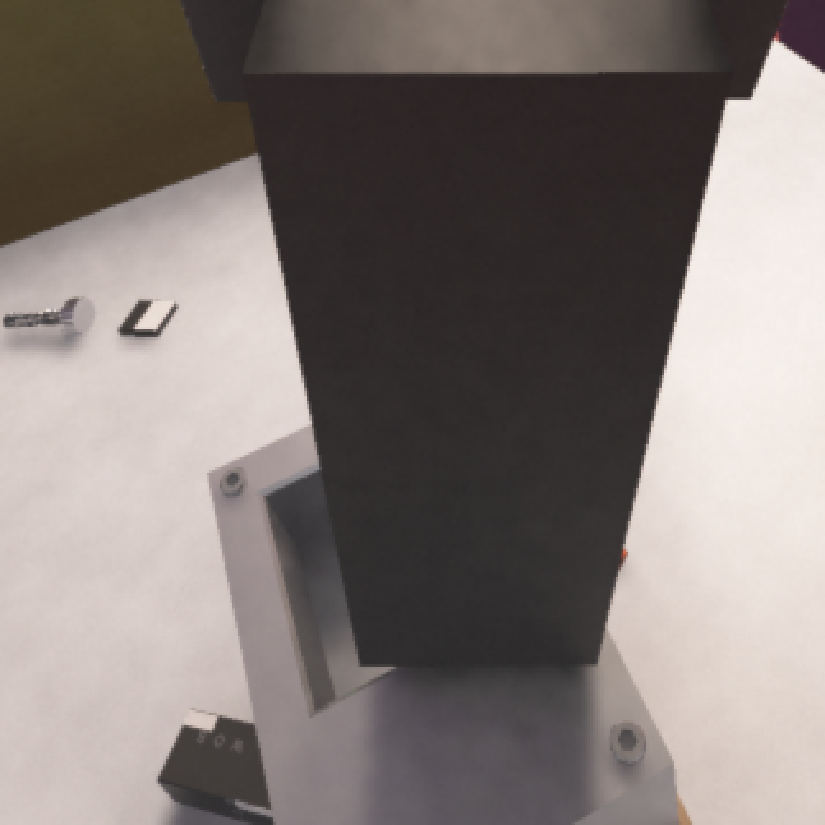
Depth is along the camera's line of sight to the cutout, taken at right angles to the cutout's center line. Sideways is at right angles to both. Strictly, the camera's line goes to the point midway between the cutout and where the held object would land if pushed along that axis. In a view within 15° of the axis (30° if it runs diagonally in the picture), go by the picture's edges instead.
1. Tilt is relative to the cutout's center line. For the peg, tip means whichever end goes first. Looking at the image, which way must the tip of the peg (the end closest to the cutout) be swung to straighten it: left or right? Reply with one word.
right
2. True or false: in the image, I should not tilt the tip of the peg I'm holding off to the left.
True
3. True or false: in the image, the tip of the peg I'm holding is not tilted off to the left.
False
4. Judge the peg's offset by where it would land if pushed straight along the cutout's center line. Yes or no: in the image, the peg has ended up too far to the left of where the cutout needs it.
No
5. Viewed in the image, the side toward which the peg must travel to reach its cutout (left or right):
Left
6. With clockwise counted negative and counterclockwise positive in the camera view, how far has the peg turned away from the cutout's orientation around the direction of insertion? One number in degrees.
-23°
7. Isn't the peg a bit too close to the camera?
Yes
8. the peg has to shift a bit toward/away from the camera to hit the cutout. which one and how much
away, 12.7 mm
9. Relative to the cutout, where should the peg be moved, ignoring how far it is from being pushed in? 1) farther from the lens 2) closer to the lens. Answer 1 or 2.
1
